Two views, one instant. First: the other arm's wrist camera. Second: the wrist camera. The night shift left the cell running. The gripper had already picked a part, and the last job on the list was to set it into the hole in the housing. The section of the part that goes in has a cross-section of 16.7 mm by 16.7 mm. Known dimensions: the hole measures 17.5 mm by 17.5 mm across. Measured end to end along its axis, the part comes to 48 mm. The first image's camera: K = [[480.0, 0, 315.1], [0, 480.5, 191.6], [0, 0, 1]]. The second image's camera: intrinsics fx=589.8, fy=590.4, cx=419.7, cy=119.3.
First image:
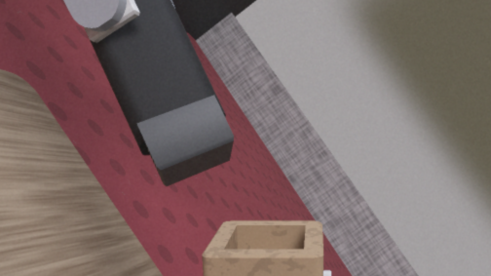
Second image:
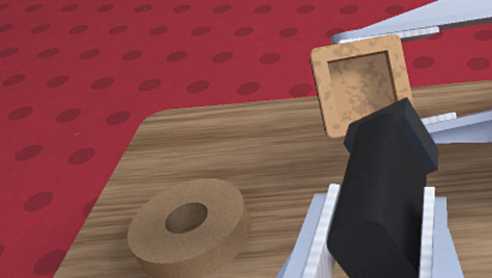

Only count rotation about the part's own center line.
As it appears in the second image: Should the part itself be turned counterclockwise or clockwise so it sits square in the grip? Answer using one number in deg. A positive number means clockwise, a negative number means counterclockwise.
+28.6
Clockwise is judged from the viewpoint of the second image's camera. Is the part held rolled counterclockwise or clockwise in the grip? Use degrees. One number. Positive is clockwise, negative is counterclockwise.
-28.6
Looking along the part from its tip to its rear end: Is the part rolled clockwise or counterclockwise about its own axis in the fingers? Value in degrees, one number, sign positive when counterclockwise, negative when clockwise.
-28.6
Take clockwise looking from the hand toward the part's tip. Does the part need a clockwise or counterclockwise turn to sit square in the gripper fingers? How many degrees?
clockwise, 28.6°
